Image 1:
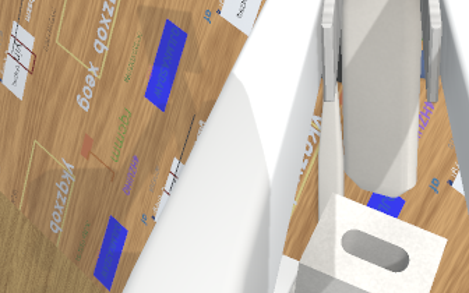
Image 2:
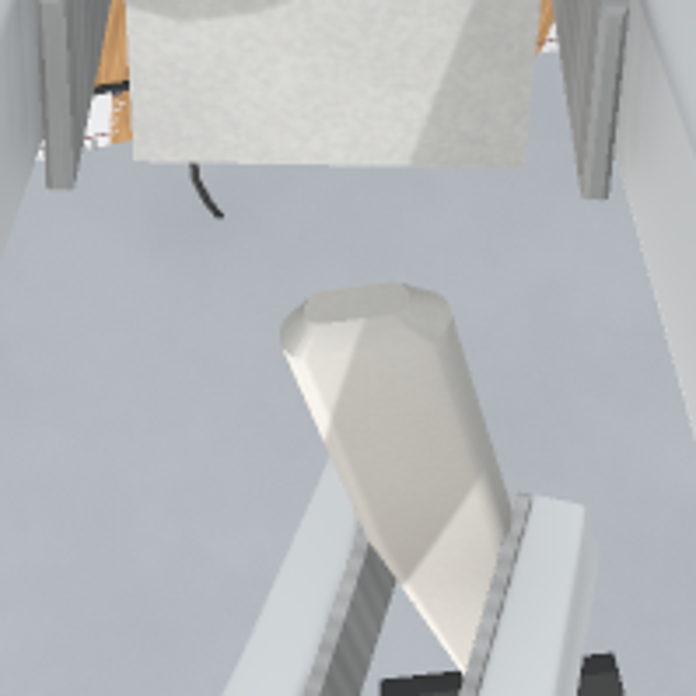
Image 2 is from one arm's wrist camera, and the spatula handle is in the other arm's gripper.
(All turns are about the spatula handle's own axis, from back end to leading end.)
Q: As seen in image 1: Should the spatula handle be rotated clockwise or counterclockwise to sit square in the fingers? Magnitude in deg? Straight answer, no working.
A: Counterclockwise, 21°
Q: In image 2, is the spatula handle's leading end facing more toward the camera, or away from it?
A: Toward
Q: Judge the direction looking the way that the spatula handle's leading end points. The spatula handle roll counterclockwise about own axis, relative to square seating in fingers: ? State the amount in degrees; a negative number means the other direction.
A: -21
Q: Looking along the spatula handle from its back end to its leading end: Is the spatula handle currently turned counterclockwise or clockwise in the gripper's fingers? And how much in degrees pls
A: Clockwise, 21°
